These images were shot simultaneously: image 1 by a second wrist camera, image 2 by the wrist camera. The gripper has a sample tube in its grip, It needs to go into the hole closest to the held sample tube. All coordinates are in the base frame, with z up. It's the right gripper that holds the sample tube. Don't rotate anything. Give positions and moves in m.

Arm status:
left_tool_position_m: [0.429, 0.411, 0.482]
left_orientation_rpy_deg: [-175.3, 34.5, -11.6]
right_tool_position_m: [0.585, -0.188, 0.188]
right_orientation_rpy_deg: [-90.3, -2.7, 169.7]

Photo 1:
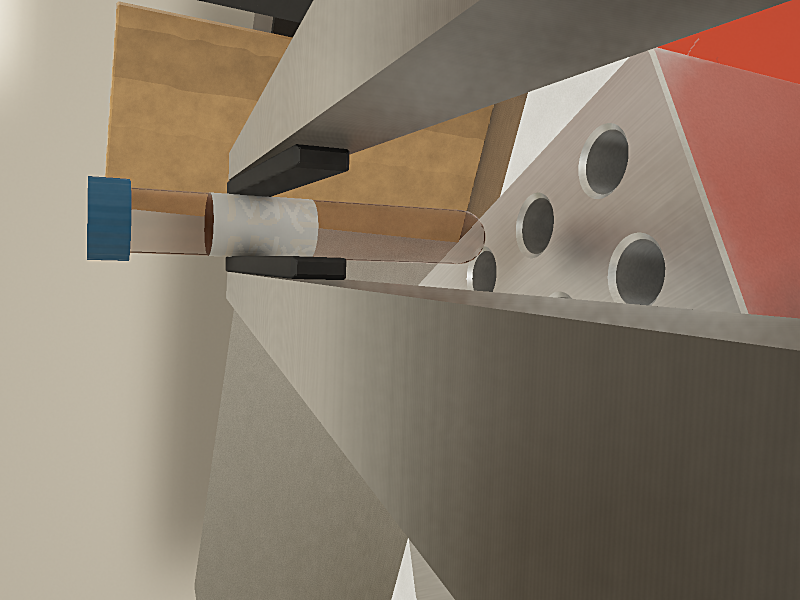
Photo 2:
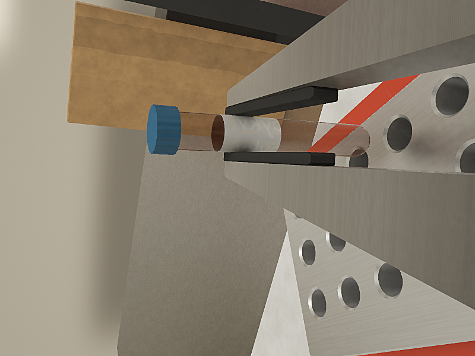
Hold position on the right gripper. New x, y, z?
[0.585, -0.188, 0.188]
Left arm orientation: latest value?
[-175.3, 34.5, -11.6]
